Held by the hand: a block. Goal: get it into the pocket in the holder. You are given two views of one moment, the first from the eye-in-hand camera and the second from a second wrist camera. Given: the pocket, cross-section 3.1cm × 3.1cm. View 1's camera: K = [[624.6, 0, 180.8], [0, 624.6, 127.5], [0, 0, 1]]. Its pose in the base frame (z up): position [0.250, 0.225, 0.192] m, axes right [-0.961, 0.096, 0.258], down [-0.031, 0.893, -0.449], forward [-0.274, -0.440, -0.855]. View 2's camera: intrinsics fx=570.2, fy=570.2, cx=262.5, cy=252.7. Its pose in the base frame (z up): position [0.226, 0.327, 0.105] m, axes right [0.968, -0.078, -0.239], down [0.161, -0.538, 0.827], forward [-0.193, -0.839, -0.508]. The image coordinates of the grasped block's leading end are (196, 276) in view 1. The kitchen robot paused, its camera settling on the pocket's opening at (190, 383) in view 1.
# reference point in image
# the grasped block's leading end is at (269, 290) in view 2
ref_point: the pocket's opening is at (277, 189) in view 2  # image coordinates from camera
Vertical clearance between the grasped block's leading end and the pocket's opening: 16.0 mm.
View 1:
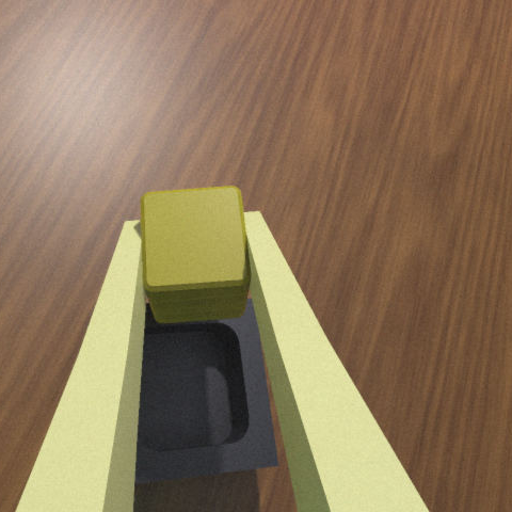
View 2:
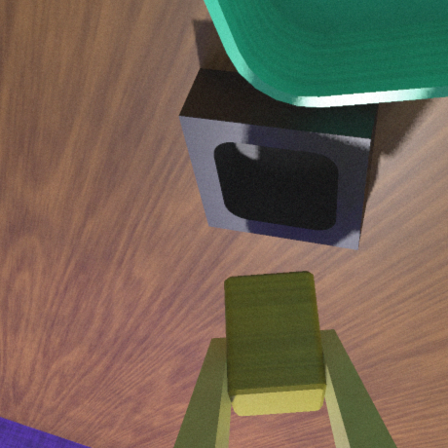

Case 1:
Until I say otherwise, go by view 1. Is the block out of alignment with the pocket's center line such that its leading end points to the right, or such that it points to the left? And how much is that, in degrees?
right, 17.5°

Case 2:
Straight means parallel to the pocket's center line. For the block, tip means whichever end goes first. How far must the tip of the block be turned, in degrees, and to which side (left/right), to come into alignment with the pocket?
17.5 degrees, left

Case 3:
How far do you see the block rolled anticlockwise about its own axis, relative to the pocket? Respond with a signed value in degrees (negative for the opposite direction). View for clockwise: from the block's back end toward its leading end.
-2.5

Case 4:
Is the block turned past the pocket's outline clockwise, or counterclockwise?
clockwise

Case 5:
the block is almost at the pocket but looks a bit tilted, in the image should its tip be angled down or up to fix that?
its tip should be angled up.

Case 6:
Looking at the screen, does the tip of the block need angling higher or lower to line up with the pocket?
Higher

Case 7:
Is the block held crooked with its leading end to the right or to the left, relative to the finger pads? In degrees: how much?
0.0°

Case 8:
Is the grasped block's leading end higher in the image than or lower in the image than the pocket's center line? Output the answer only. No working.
higher

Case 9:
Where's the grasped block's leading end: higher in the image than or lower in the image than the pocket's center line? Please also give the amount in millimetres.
higher, 25 mm

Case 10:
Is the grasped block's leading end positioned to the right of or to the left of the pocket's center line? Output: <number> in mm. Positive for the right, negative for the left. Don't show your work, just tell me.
-3

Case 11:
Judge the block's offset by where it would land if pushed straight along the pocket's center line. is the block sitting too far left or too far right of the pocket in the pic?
too far left
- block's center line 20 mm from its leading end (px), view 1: (194, 251)
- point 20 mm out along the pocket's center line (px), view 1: (213, 375)
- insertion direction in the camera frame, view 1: [-0.26, 0.45, 0.86]
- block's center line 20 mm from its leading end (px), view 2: (274, 360)
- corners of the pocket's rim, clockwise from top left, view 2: (209, 139), (339, 156), (335, 233), (227, 216)
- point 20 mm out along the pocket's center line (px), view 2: (257, 254)
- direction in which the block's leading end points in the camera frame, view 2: [-0.06, -0.88, 0.48]
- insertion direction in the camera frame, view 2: [0.24, -0.83, 0.51]
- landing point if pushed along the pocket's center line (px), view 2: (282, 243)
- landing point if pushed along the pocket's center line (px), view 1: (181, 290)

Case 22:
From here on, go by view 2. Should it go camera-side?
Yes.

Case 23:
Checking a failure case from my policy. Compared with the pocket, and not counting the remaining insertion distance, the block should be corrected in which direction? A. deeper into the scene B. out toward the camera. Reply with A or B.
B
